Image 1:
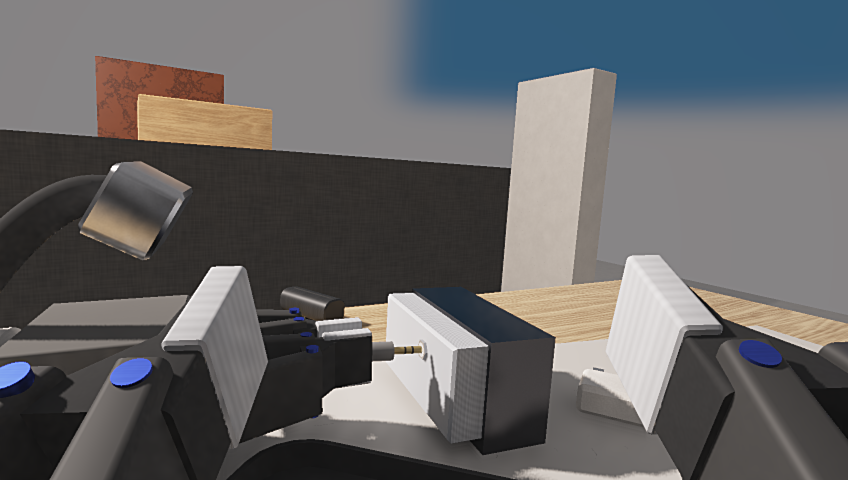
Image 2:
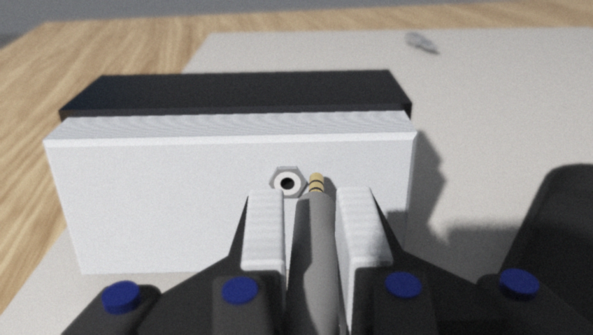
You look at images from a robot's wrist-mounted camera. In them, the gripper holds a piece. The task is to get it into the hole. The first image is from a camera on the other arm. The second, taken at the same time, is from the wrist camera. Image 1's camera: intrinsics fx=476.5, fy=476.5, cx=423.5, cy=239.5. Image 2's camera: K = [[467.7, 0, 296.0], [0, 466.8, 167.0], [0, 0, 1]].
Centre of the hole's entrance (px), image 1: [421, 349]
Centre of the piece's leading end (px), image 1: [421, 349]
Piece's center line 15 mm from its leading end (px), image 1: [390, 350]
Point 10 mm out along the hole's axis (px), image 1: [401, 351]
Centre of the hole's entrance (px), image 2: [287, 183]
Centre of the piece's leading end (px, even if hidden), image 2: [316, 177]
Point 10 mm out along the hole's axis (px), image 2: [287, 204]
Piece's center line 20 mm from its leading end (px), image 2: [314, 223]
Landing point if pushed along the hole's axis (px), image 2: [315, 172]
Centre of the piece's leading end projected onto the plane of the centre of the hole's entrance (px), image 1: [427, 348]
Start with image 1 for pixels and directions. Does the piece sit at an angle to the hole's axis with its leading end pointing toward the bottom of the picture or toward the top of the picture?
Down
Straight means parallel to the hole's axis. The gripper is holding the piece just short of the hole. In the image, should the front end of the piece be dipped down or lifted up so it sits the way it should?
up
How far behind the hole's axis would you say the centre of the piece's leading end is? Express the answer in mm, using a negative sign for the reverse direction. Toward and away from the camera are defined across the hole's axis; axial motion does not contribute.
-8
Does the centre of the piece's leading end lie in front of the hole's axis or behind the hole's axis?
In front
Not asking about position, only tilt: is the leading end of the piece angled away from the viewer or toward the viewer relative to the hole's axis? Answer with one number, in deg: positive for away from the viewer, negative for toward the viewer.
-4
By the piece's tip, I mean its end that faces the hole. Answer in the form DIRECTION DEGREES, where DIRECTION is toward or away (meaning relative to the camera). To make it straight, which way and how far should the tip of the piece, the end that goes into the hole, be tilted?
away 4
